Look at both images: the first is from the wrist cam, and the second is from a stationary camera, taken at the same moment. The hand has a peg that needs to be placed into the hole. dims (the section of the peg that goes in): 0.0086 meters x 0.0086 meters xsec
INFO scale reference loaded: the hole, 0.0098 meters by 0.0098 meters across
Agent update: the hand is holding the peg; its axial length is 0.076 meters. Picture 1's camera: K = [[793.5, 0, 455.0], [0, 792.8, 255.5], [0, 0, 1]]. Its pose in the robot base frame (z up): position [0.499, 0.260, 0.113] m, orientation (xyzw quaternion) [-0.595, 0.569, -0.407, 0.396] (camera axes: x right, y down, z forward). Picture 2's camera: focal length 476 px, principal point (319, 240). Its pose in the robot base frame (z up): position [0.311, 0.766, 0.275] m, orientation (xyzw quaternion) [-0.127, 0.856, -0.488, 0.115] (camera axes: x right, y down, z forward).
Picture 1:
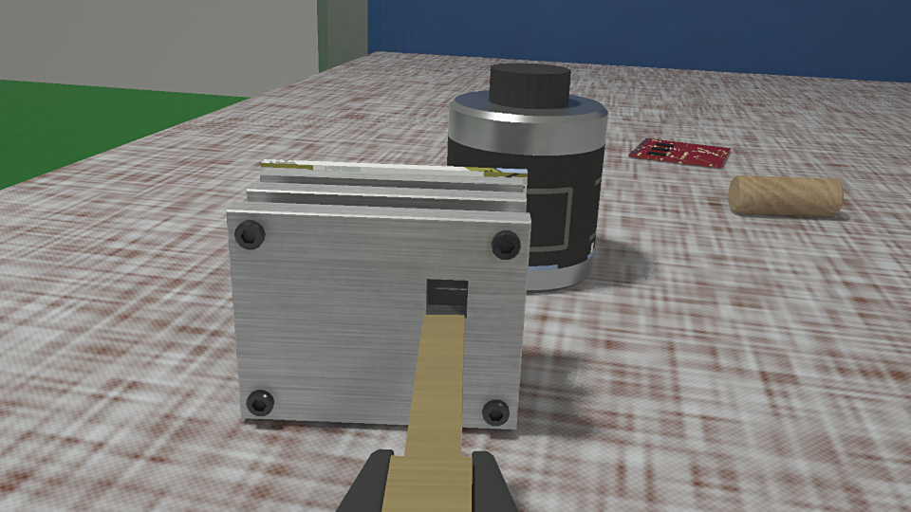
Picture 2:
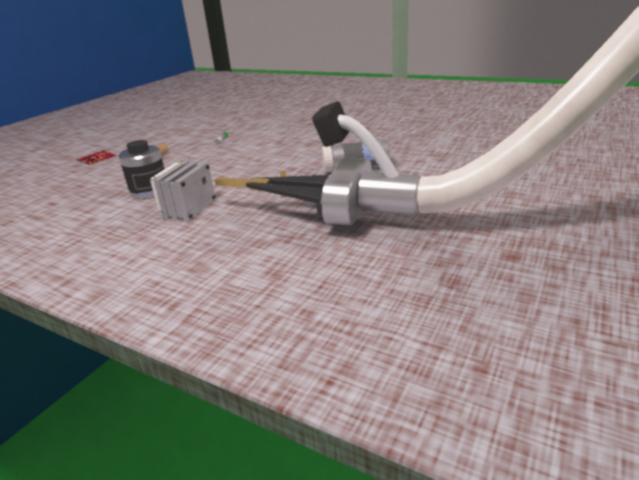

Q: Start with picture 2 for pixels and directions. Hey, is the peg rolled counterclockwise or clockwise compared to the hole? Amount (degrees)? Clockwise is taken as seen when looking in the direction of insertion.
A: counterclockwise, 2°
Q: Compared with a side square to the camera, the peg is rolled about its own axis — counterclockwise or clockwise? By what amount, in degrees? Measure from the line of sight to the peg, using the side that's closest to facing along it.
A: Can't tell exactly from this view: probably between 24° clockwise and 41° counterclockwise. A closer look or another angle would help.
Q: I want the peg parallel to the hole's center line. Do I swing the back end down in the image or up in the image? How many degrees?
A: 0°
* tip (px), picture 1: (444, 332)
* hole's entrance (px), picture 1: (446, 298)
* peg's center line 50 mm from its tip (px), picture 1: (432, 476)
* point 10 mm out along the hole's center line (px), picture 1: (445, 316)
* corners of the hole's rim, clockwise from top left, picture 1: (426, 278), (468, 280), (466, 318), (425, 316)
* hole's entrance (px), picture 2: (204, 180)
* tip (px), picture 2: (216, 181)
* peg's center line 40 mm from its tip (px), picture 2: (242, 183)
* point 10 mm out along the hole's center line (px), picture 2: (210, 181)
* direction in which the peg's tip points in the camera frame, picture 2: [-0.94, -0.11, 0.32]
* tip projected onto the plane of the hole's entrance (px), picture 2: (204, 180)
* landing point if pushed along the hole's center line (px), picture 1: (446, 296)
